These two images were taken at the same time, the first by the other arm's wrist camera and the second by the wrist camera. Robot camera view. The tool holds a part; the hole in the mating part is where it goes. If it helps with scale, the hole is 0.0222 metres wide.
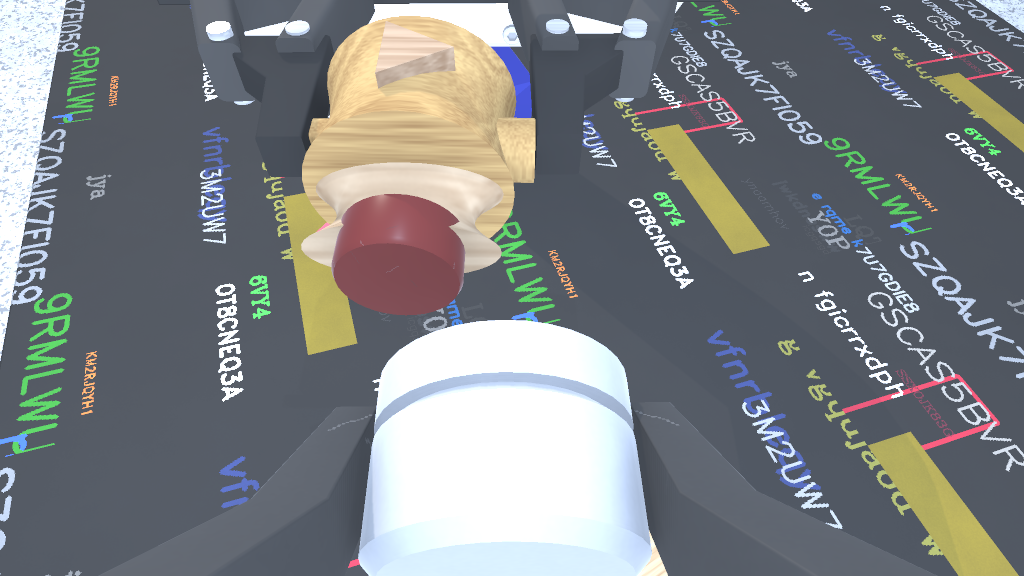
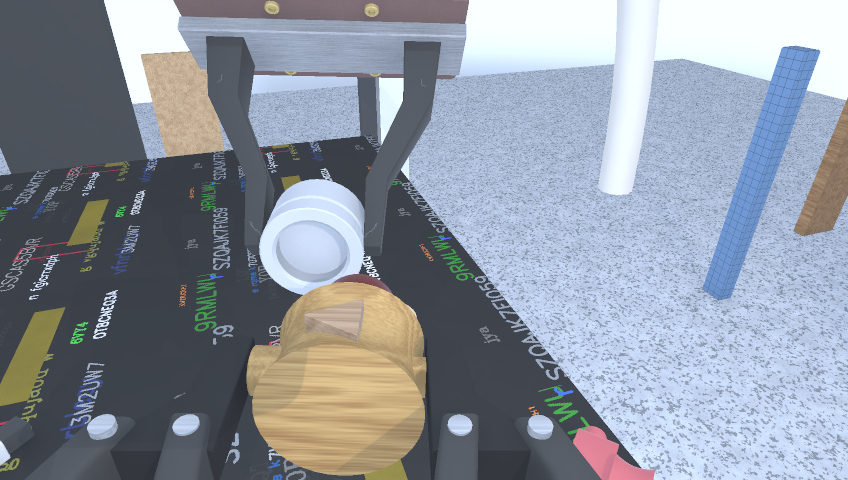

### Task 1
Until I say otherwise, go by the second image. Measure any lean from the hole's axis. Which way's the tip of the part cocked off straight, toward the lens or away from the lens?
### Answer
Away
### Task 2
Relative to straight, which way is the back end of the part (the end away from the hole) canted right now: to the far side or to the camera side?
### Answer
Camera side
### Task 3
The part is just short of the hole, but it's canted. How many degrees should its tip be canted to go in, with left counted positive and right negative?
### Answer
+3°
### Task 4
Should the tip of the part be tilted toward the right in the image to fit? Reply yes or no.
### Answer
no
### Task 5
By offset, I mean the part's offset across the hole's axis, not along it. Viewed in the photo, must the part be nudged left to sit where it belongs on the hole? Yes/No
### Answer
Yes
